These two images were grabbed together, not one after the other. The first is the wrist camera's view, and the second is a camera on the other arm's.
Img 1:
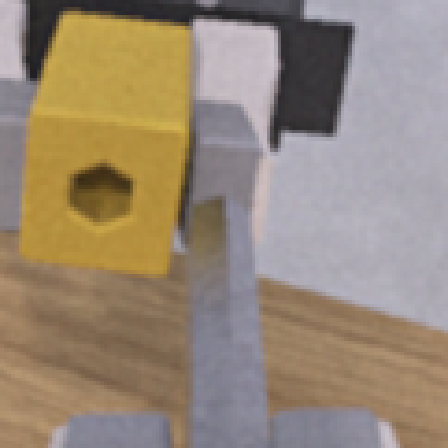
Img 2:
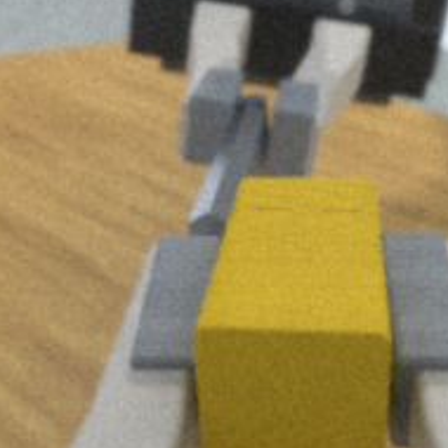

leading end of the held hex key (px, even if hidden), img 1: (219, 222)
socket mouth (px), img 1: (101, 197)
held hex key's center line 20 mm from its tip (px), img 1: (221, 317)
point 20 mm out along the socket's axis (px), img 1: (86, 288)
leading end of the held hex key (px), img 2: (211, 236)
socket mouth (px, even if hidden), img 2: (307, 242)
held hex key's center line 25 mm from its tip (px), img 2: (234, 168)
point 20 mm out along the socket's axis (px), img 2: (312, 182)
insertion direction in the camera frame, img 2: [-0.13, 0.42, -0.90]
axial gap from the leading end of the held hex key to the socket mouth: 1.7 mm
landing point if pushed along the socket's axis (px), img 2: (209, 242)
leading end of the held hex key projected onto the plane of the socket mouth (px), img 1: (219, 215)
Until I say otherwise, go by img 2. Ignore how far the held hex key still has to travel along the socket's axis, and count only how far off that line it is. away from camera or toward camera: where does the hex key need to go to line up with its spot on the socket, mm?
toward camera, 3.2 mm
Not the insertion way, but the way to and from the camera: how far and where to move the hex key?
3.2 mm closer to the camera
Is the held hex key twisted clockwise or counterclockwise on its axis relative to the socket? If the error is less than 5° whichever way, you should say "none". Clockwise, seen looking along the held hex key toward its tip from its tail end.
none
